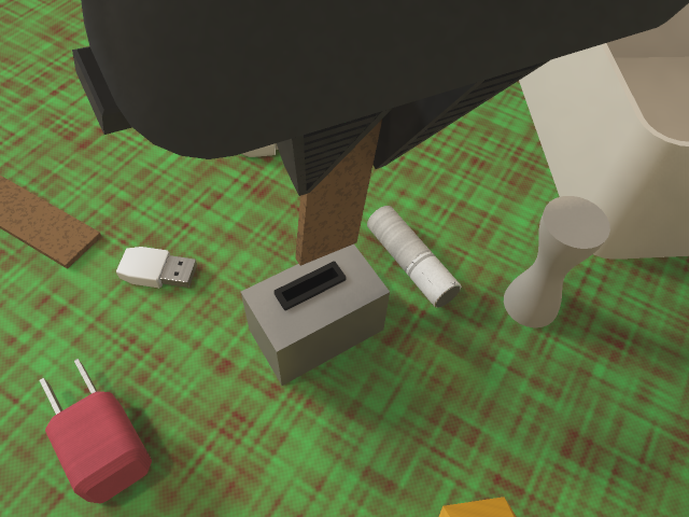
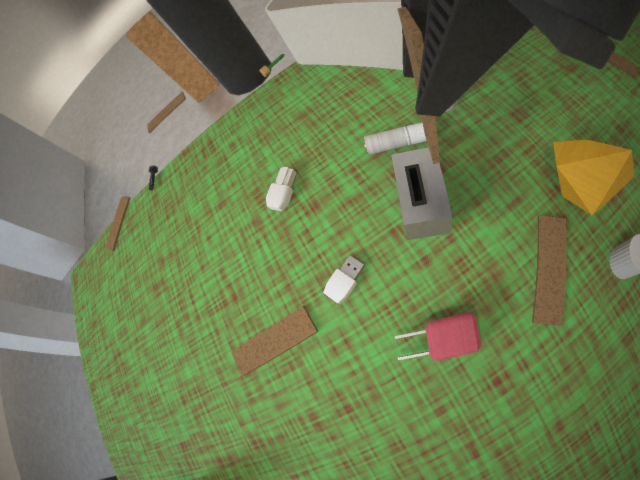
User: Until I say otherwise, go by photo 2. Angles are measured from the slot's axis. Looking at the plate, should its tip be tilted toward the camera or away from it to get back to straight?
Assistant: away

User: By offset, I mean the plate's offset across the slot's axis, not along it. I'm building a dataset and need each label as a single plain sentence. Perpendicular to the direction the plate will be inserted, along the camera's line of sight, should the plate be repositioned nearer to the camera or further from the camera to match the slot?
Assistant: It should be repositioned nearer to the camera.

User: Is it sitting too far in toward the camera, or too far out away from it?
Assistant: Too far out away from it

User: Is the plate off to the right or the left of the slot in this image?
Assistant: The right

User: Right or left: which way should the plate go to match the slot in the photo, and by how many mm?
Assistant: Left, 11.1 mm
